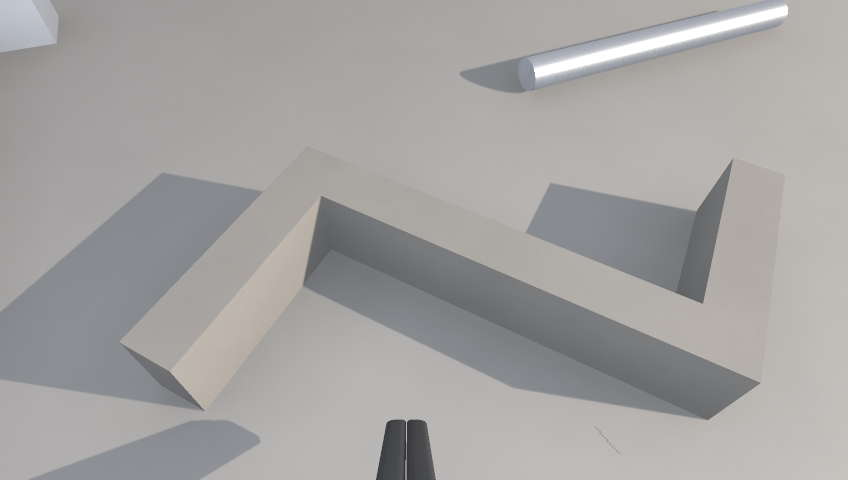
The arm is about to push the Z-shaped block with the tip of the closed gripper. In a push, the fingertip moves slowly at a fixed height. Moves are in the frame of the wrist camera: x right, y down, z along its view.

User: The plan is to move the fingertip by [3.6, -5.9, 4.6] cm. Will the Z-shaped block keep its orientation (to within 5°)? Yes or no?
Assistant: Yes
